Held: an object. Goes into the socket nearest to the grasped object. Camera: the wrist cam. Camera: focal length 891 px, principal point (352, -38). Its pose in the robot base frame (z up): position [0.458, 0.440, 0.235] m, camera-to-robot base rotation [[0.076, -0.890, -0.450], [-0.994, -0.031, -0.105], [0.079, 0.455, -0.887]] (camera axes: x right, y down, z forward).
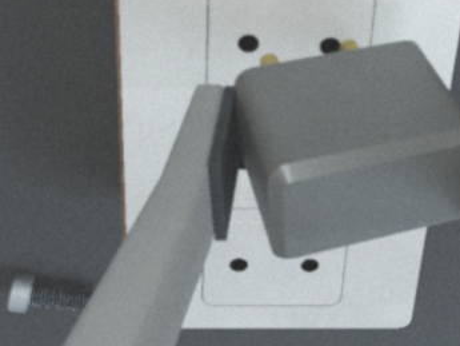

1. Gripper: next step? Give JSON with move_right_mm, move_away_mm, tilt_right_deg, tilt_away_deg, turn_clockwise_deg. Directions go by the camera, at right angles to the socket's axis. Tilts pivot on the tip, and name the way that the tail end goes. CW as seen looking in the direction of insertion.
{"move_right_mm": -4.3, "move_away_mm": -0.7, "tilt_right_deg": -13, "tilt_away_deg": -2, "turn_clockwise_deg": 5}

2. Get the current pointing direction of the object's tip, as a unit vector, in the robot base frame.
[0.01, 0.23, -0.97]

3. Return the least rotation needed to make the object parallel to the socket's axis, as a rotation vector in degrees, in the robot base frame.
[-13, 1, 0]

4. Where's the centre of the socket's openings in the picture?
(289, 45)

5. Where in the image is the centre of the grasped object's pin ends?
(308, 52)

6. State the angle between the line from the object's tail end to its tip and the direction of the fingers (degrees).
18

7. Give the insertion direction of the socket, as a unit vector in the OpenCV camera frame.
[-0.08, -0.46, 0.89]

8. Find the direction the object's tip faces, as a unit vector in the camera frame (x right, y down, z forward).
[-0.31, -0.46, 0.83]

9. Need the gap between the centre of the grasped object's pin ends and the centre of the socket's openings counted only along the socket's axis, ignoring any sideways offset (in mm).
3

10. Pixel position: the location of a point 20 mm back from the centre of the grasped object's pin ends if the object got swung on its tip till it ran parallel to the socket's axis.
(311, 104)

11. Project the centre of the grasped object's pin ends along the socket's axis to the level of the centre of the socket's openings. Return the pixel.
(307, 46)
